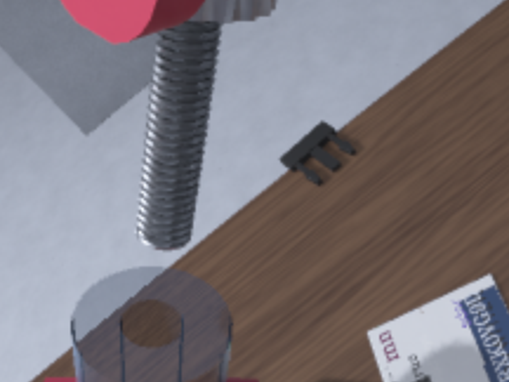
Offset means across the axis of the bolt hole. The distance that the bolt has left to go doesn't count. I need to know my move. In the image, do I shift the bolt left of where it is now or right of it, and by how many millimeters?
Left of it, 1.2 mm
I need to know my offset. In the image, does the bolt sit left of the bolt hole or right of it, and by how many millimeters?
Right of it, 1.2 mm
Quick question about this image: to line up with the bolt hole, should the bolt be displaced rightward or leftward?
It should be displaced leftward.
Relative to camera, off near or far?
Far
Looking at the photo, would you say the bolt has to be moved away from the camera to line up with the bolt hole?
No
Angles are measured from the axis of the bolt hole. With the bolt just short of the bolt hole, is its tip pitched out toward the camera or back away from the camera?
Out toward the camera
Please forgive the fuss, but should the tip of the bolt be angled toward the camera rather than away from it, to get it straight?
No
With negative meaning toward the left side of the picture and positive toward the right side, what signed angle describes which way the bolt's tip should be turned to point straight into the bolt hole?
+5°
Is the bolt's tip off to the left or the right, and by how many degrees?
The left, 5°
